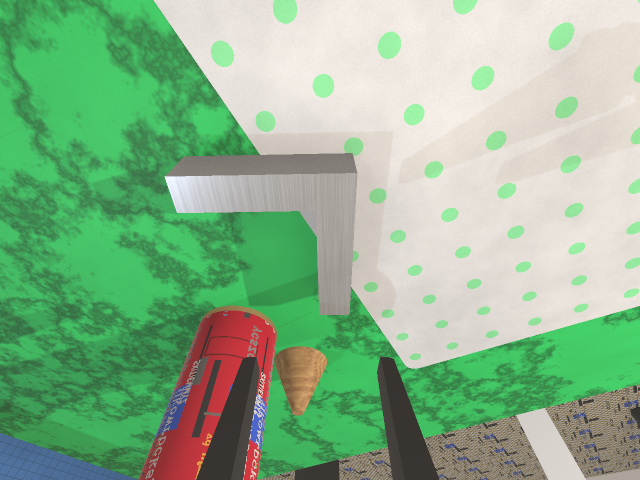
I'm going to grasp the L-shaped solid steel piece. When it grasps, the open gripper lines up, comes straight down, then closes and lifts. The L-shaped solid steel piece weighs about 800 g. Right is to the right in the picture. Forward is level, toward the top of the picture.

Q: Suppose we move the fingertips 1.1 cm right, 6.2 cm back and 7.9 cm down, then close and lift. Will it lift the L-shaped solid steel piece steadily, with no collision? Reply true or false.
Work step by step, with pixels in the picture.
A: Open fingertips: [301, 312] and [367, 313]
Their height above the table: 1.7 cm
Way in: clear.
Between the pads: nothing. They close 0.4 cm to the side of it.
Answer: false

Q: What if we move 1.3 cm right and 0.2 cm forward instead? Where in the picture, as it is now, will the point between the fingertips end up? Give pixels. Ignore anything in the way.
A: [350, 361]

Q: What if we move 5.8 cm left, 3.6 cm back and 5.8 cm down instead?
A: [227, 311]
